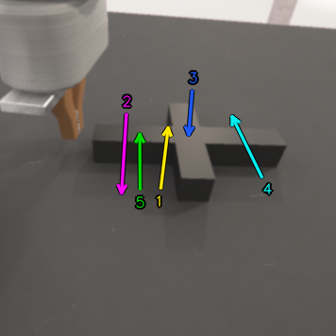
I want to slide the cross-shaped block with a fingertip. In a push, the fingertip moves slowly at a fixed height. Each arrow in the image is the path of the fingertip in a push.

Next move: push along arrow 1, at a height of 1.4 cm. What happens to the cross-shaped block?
It slides, and turns clockwise by about 25° (seen from above).

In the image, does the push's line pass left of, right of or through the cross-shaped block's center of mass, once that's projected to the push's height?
Left of it

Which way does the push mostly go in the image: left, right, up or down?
up

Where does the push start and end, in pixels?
From [160, 188] to [168, 127]
